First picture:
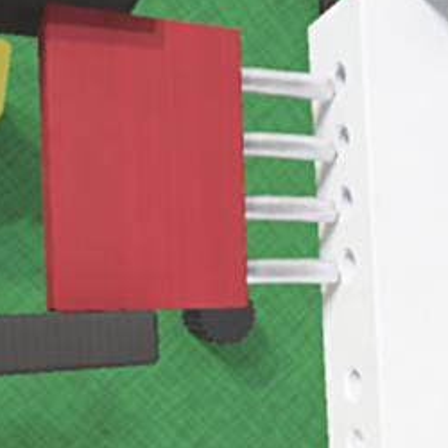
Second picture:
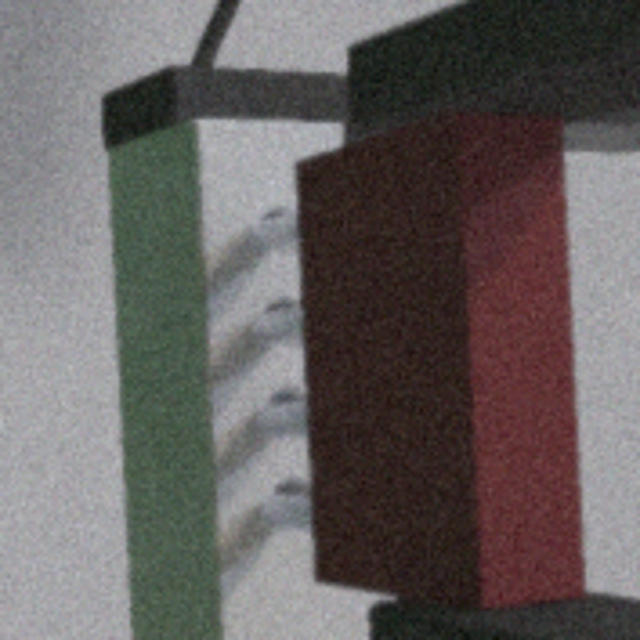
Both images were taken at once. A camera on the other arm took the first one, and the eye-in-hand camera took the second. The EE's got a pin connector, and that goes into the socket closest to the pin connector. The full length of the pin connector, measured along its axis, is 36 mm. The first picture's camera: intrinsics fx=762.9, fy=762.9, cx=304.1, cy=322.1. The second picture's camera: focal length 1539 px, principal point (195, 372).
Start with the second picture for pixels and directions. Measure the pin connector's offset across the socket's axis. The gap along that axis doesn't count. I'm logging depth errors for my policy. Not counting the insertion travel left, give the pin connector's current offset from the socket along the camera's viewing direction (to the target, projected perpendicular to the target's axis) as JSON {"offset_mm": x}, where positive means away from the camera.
{"offset_mm": -1.9}
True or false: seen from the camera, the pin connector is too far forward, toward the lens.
True
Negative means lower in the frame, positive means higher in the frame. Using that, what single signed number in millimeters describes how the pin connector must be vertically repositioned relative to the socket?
+0.6 mm
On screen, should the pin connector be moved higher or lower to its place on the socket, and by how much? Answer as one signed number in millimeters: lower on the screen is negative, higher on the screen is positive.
+0.6 mm
